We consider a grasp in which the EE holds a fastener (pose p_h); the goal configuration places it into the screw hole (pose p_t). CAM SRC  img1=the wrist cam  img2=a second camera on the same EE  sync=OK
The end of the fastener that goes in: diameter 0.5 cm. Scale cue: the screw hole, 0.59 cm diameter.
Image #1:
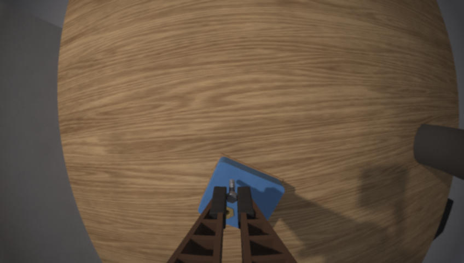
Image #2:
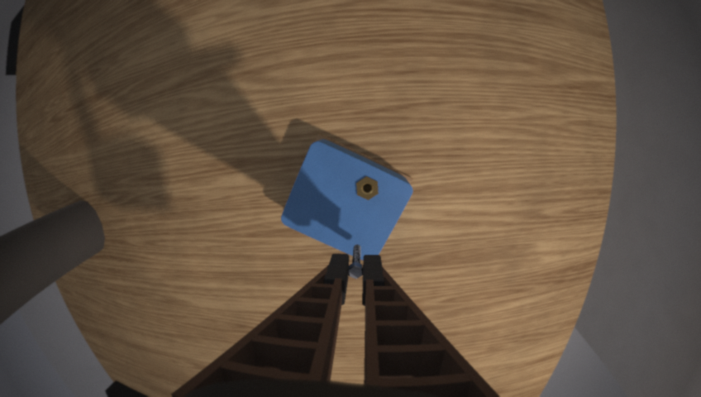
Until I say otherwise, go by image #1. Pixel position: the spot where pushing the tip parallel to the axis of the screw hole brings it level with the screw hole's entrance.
(232, 178)
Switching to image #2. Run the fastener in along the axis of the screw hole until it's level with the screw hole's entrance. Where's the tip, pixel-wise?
(357, 243)
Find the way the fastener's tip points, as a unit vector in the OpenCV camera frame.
[0.05, -0.25, 0.97]
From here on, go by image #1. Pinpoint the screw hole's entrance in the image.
(226, 213)
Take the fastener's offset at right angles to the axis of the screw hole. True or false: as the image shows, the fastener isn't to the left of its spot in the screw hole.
True
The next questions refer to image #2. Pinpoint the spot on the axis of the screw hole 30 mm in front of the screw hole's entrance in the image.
(367, 202)
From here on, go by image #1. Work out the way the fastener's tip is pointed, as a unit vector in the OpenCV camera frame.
[0.00, -0.13, 0.99]
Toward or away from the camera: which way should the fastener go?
Away from the camera
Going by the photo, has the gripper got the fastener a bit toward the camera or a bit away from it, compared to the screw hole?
A bit toward the camera, 38 mm.
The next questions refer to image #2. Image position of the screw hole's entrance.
(367, 188)
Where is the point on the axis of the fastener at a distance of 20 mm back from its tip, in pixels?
(356, 261)
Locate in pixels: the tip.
(357, 247)
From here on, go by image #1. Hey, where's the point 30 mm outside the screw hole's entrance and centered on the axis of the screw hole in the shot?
(225, 230)
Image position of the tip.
(232, 181)
